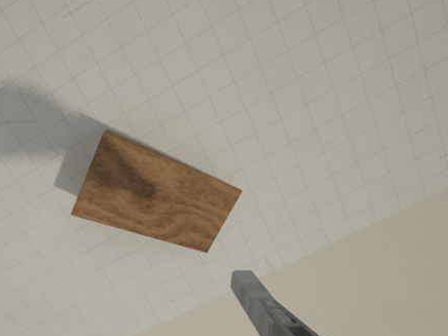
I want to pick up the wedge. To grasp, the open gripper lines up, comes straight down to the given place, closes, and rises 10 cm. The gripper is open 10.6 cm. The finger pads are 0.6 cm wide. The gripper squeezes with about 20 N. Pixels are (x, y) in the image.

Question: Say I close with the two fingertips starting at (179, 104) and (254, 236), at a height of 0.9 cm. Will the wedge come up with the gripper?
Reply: No.
